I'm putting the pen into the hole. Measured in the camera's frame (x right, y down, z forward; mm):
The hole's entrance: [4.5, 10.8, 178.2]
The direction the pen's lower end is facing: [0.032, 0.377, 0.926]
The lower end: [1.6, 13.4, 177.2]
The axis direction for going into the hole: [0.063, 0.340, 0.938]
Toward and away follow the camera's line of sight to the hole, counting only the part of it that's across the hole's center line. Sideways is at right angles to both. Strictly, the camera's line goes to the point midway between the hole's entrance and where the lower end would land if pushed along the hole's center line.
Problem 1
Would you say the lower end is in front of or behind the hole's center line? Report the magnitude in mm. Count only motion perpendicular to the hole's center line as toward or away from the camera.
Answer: In front, 2.3 mm
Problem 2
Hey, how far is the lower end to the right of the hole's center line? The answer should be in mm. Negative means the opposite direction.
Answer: -3.4
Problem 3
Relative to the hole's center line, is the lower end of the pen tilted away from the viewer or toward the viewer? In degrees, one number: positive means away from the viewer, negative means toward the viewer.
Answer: -2
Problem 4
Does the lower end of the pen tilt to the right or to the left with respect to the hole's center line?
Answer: Left
